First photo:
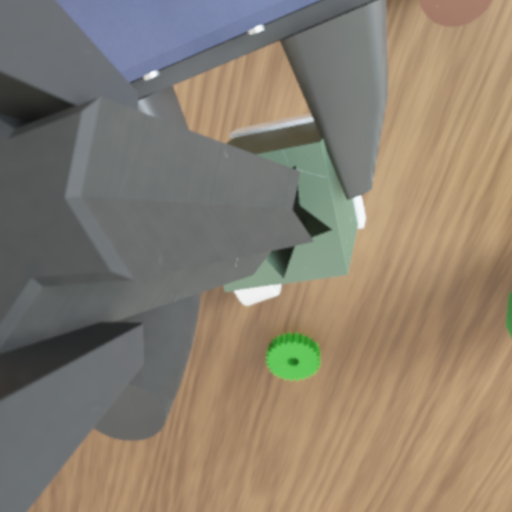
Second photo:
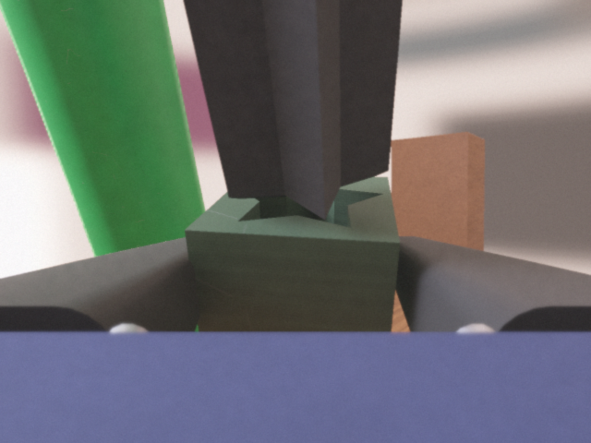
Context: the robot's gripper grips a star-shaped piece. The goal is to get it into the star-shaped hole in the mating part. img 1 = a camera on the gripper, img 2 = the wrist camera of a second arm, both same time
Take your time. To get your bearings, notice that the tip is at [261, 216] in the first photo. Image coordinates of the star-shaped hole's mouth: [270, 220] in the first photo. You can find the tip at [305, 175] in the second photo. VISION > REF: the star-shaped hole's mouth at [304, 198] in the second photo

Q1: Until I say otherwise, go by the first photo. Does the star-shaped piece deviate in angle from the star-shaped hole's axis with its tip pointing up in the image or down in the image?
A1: down
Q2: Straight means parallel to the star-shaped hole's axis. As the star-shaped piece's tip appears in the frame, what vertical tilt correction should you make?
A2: Tip tilted up
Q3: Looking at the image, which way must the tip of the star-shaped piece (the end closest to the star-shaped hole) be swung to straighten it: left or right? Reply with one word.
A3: left
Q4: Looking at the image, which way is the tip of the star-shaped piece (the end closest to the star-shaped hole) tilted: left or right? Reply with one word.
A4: right
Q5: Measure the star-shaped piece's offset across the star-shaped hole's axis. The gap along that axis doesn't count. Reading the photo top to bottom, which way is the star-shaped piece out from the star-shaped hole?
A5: Toward the top
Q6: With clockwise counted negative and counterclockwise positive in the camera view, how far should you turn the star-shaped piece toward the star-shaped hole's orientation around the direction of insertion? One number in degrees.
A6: +16°
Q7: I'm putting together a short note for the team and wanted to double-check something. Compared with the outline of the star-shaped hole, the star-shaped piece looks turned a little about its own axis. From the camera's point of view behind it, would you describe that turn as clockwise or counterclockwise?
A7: Clockwise
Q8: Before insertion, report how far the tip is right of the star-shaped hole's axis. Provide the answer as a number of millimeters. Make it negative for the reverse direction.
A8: -1.6
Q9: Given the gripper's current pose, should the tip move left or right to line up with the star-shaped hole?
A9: right
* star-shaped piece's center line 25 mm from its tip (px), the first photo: [238, 215]
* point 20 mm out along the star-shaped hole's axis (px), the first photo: [257, 241]
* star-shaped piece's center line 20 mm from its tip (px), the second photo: [298, 83]
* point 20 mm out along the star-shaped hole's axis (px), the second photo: [304, 109]
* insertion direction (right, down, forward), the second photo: [0.01, 0.93, 0.37]
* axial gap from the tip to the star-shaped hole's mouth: 6.6 mm
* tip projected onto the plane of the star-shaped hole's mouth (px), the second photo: [305, 204]
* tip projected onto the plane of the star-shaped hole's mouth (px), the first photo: [265, 210]
